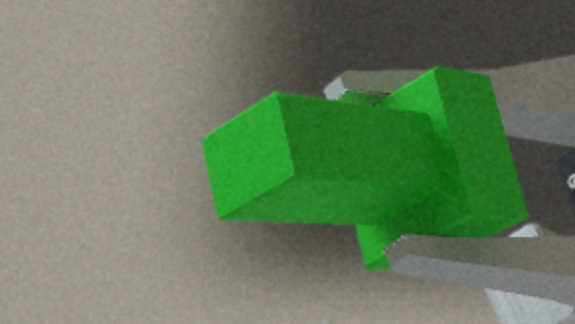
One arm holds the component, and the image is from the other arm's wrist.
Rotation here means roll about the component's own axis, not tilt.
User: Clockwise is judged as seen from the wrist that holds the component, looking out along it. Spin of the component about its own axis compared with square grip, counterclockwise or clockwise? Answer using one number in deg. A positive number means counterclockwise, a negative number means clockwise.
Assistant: 9

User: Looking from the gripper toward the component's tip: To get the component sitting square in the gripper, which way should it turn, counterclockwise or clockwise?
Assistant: clockwise
